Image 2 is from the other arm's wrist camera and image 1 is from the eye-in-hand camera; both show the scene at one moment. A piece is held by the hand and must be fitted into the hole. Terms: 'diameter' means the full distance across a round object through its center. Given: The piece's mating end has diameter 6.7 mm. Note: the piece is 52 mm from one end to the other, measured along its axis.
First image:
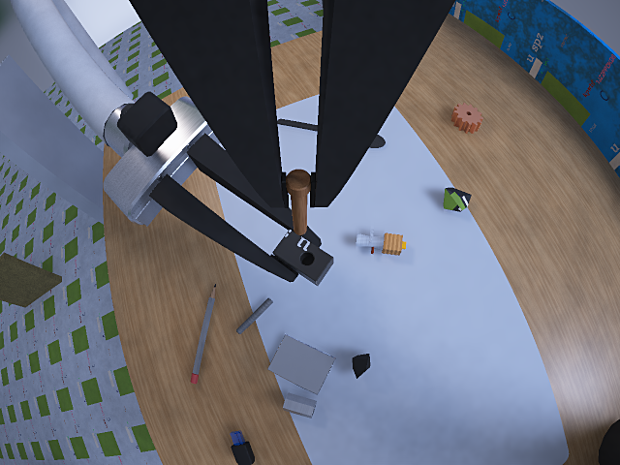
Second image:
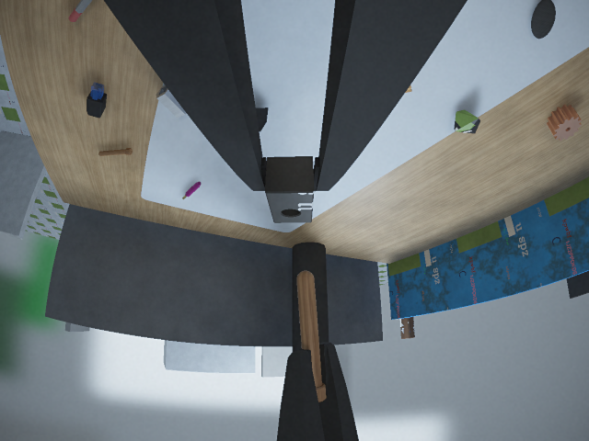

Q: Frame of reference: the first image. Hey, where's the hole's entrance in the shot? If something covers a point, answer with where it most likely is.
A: [307, 258]
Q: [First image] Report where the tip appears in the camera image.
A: [300, 230]
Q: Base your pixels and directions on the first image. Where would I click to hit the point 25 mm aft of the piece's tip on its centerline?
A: [299, 210]
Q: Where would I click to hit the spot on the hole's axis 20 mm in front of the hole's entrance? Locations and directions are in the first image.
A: [303, 248]
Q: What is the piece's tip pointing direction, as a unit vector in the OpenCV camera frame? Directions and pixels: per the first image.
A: [-0.02, 0.35, 0.93]
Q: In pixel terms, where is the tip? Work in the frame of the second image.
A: [304, 270]
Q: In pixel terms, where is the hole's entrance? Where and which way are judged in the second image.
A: [290, 213]
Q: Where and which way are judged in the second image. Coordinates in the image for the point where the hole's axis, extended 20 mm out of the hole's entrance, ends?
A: [290, 258]
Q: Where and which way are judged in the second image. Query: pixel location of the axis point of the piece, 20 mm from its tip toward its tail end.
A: [308, 322]
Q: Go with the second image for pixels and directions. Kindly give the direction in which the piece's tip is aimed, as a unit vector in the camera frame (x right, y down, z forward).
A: [-0.07, -0.96, 0.28]
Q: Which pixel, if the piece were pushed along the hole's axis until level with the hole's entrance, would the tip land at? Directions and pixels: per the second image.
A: [304, 208]
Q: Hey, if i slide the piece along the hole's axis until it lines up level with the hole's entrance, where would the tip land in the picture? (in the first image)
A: [305, 246]
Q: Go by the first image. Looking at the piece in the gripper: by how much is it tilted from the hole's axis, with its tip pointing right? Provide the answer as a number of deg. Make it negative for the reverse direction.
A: -5.8
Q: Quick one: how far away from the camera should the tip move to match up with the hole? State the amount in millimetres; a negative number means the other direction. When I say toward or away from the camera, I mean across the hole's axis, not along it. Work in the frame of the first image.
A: -7.8
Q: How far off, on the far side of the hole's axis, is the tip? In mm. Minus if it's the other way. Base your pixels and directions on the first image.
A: 7.8
